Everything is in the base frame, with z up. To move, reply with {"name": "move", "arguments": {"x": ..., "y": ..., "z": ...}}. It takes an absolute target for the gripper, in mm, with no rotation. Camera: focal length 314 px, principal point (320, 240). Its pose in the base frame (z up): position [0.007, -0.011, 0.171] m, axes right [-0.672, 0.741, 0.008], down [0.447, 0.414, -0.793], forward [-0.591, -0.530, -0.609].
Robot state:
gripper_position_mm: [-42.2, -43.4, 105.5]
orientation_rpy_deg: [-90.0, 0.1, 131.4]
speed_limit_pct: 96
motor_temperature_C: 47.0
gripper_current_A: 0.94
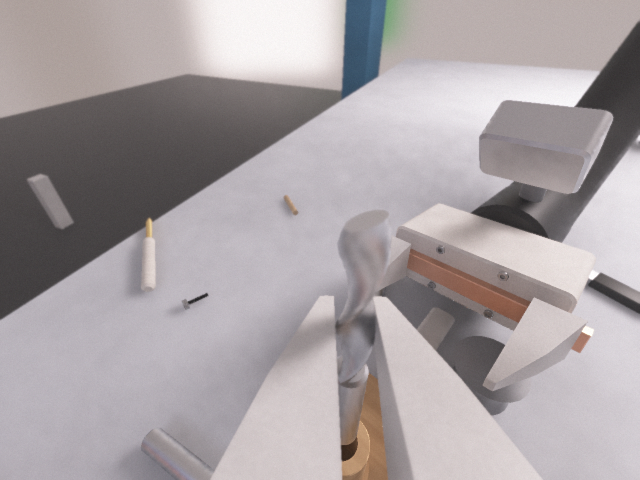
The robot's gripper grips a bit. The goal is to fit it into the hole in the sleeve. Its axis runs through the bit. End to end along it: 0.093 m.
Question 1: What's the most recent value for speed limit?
96%
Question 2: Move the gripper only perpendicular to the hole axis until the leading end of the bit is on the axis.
{"name": "move", "arguments": {"x": -43.0, "y": -44.3, "z": 105.5}}
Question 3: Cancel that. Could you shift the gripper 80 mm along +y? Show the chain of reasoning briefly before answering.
Now at [-42.2, -43.4, 105.5]
Move by [0.0, 80.0, 0.0]
x: -42.2 + 0.0 = -42.2
y: -43.4 + 80.0 = 36.6
z: 105.5 + 0.0 = 105.5
Answer: {"name": "move", "arguments": {"x": -42.2, "y": 36.6, "z": 105.5}}
